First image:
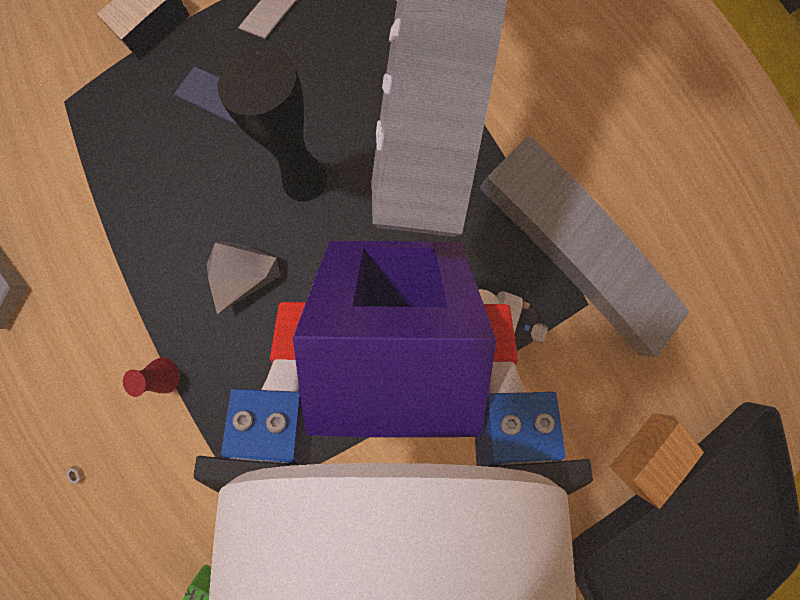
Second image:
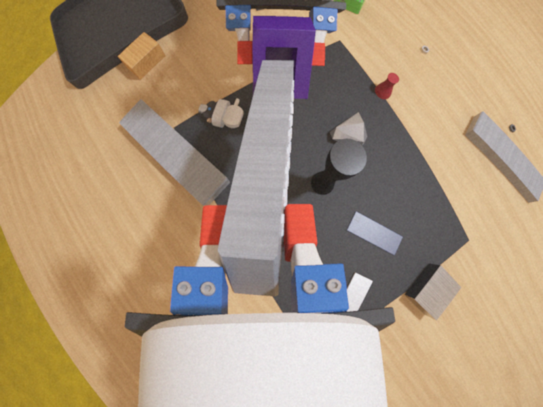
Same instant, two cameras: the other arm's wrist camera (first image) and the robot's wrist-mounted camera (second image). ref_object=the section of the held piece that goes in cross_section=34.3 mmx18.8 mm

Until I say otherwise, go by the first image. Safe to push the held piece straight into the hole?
Not yet. Swing the held piece's tail end 7 deg to the left, pivoting on its tip. Turn it 3 deg clockwise, as seen from its tail end. Shift the held piece 2 mm to the left. Then slide it straight in.
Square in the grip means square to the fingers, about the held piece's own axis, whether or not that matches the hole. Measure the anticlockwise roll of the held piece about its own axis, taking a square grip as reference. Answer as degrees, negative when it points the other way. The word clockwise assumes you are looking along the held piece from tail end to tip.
3
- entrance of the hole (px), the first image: (399, 273)
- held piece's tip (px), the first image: (410, 208)
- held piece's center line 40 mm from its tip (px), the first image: (437, 42)
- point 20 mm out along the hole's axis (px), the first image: (400, 197)
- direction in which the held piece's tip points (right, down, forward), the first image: [-0.14, 0.86, 0.48]
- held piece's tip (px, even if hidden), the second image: (278, 83)
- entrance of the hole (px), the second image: (280, 70)
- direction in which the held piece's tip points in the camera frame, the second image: [0.09, -0.79, 0.61]
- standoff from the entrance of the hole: 17 mm
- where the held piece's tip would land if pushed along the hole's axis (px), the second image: (277, 70)
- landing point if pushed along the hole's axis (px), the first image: (408, 273)
